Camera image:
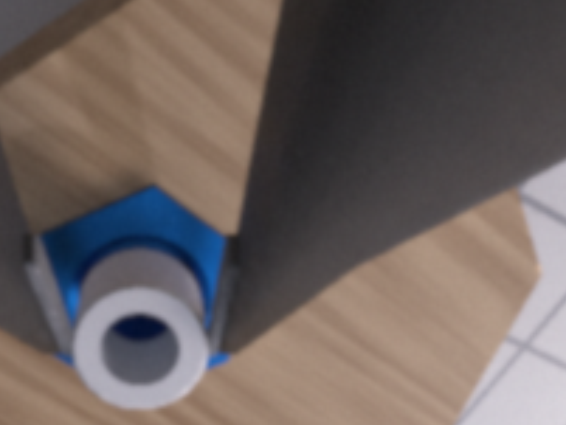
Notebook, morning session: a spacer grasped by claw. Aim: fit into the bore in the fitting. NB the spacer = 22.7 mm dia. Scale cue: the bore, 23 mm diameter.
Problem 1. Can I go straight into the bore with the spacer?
Not yet. Swing the spacer's tail end 5° away from the camera, pivoting on its leading end. Then push it straight in.
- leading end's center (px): [140, 309]
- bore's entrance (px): [139, 302]
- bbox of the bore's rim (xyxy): [78, 244, 200, 355]
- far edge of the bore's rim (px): [144, 355]
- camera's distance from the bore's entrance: 14.5 cm
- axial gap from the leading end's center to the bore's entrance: 2.7 mm
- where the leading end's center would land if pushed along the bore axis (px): [139, 302]
